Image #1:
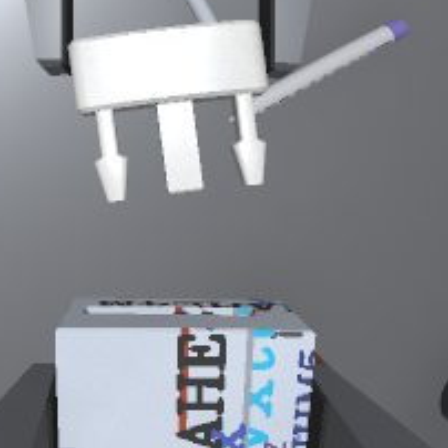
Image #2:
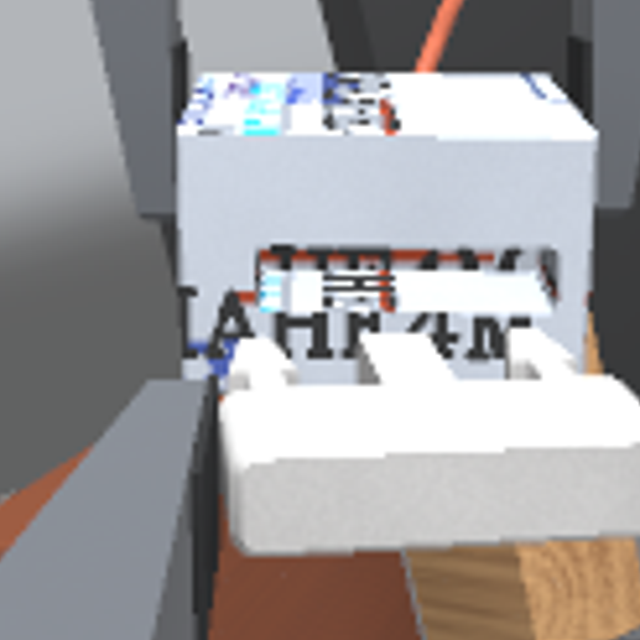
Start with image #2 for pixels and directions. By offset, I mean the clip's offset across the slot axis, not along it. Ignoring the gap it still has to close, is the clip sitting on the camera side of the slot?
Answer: No
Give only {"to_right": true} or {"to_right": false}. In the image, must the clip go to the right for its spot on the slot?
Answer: {"to_right": true}
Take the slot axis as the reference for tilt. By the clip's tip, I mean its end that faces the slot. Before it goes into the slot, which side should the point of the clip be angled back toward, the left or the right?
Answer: It should be angled back toward the right.
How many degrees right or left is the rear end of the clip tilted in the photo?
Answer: 8° right.
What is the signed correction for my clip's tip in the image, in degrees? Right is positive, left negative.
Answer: 8°
